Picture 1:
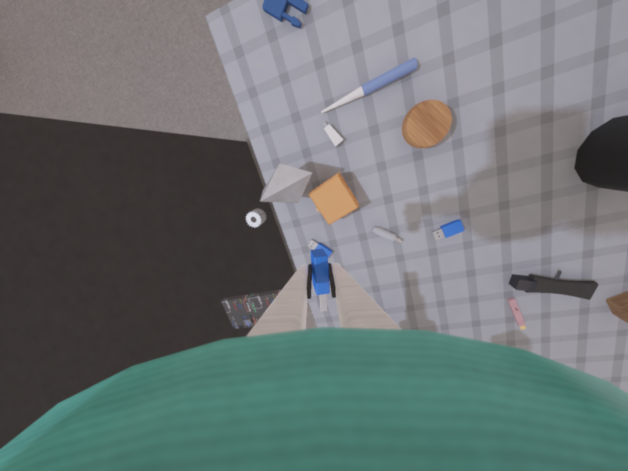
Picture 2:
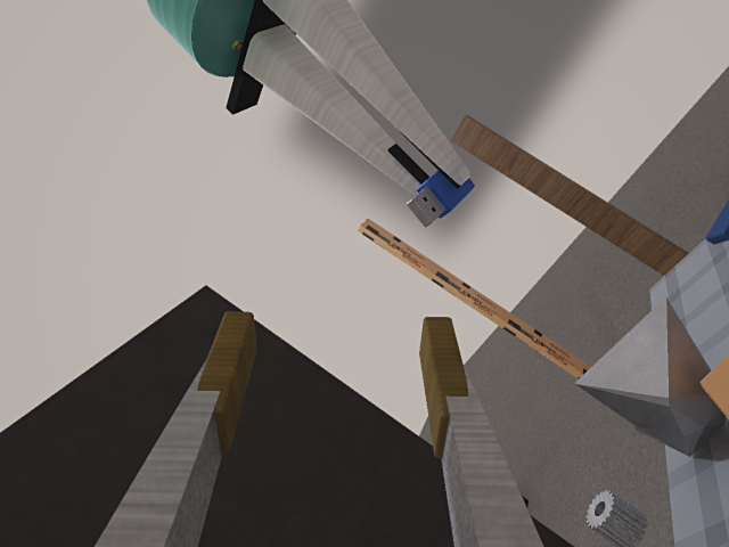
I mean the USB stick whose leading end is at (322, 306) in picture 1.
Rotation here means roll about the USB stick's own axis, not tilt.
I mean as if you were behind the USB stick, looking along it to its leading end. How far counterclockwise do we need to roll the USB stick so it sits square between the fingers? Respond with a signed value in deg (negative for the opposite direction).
-9
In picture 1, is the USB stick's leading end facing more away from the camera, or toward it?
Away
